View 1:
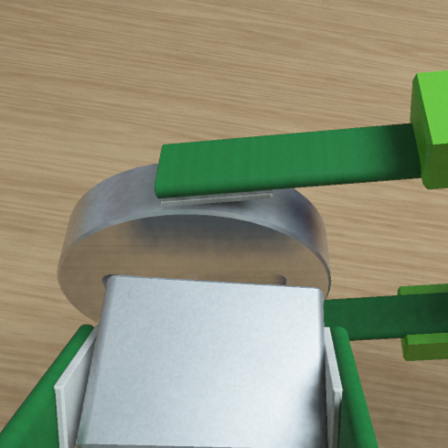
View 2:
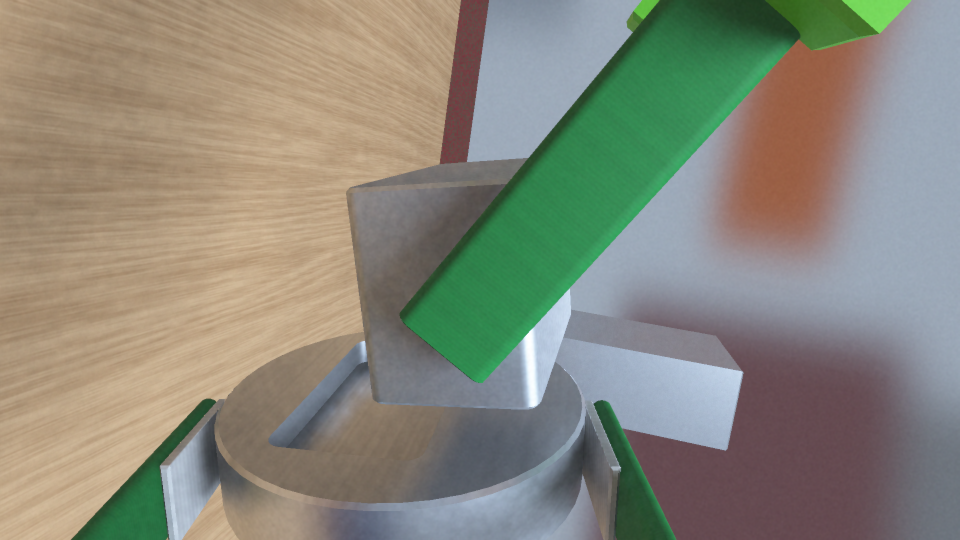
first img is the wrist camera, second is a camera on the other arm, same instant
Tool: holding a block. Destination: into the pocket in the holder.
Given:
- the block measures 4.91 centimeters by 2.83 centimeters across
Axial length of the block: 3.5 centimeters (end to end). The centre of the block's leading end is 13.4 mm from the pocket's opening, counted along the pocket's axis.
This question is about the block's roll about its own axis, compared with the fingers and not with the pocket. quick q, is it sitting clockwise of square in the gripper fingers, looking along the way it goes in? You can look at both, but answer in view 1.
yes

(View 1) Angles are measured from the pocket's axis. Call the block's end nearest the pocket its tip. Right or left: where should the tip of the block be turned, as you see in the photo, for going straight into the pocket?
left

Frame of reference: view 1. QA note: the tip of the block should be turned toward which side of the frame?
Left

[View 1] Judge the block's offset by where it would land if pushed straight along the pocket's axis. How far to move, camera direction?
23.9 mm away from the camera.

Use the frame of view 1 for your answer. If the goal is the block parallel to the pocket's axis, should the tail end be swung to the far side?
No

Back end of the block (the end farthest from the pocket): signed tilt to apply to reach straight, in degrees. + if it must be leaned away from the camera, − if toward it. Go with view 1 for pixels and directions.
-6°

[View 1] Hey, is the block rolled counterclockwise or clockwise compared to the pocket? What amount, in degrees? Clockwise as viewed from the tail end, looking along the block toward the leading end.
Clockwise, 4°
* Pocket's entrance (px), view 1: (197, 300)
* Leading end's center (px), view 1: (215, 303)
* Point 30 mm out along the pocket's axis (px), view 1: (191, 404)
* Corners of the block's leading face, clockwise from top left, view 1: (110, 274), (321, 287), (301, 327), (122, 318)
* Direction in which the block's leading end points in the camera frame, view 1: [0.00, -0.84, 0.55]
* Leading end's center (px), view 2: (486, 351)
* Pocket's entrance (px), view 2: (384, 388)
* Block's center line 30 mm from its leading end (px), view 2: (473, 198)
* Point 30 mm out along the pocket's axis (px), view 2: (379, 255)
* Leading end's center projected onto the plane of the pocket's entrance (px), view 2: (486, 413)
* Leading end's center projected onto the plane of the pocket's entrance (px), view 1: (217, 257)
